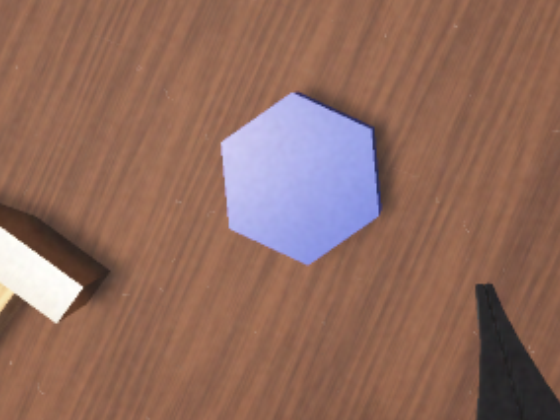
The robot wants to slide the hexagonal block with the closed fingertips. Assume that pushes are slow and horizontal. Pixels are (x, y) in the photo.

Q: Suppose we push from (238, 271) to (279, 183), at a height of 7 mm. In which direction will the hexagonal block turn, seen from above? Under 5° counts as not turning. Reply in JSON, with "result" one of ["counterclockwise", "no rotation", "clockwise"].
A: {"result": "clockwise"}
